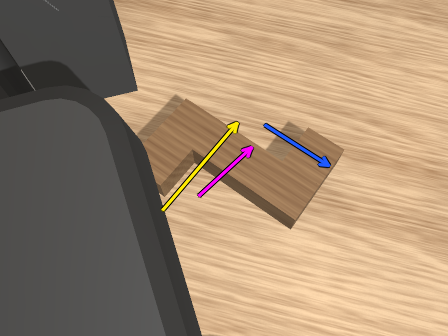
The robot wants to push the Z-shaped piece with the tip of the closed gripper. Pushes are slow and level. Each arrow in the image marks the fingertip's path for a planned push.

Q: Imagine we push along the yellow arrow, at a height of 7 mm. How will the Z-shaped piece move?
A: It slides, and turns clockwise by about 40° (seen from above).
